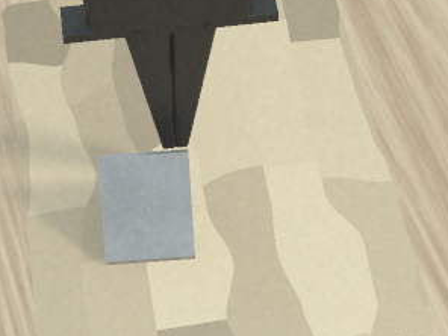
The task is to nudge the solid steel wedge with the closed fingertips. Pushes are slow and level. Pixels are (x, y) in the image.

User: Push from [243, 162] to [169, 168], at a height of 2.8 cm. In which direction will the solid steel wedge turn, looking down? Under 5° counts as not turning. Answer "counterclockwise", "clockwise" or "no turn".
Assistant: counterclockwise

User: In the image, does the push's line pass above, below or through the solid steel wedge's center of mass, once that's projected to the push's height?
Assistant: Above it
